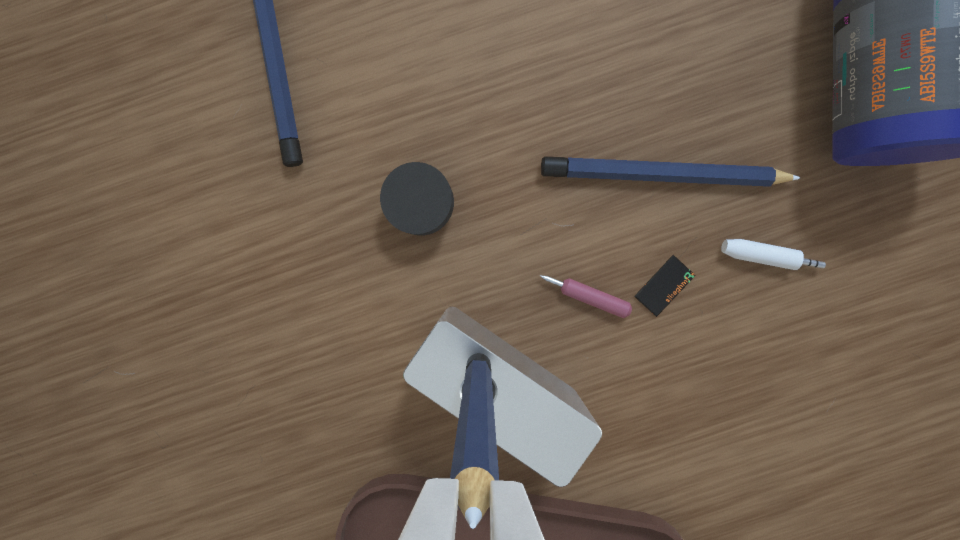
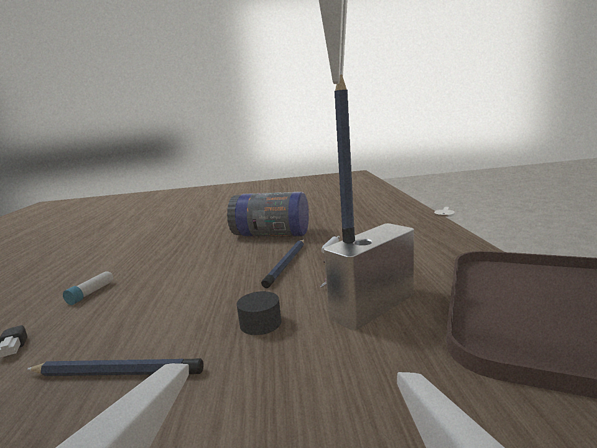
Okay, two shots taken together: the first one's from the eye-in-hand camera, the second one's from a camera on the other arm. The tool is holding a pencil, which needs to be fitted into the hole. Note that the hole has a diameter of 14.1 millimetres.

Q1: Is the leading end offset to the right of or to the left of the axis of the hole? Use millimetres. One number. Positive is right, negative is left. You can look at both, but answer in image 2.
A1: -11
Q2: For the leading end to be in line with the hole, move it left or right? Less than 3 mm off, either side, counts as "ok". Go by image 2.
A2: Right
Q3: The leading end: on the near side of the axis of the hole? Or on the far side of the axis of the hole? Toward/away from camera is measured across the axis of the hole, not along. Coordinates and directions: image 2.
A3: Far side
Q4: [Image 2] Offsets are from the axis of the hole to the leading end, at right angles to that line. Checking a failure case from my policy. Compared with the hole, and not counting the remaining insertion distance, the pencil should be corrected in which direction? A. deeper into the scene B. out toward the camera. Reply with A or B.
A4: B
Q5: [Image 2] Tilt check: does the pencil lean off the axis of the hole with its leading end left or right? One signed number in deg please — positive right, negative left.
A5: 0
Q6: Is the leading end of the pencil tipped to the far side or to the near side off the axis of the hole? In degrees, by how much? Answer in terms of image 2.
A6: 0°
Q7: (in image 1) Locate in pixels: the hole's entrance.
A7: (478, 391)
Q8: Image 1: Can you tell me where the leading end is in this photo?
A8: (478, 364)
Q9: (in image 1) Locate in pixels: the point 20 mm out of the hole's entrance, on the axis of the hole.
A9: (478, 405)
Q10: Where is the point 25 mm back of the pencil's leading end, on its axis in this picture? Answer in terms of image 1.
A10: (478, 378)
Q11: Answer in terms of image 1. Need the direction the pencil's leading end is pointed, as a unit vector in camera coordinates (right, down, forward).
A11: [0.01, -0.03, 1.00]
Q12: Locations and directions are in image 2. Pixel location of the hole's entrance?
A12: (362, 242)
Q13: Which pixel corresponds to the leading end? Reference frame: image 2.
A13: (348, 241)
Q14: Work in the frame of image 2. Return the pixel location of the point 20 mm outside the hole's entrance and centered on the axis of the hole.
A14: (361, 218)
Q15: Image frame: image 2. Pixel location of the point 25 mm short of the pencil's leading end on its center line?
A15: (347, 212)
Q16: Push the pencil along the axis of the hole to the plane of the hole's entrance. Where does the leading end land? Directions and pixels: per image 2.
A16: (348, 242)
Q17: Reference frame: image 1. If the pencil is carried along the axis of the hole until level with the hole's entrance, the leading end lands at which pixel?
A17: (478, 364)
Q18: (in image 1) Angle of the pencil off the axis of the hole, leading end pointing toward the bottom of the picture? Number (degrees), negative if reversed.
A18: 0
